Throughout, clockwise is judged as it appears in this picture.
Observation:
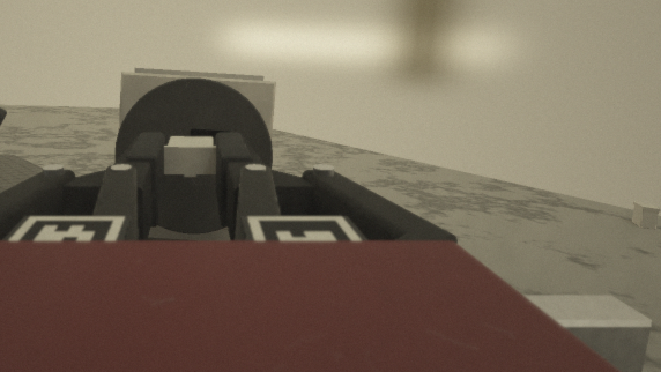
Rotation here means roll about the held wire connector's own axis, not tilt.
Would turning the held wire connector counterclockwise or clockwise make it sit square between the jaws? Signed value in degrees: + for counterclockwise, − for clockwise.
0
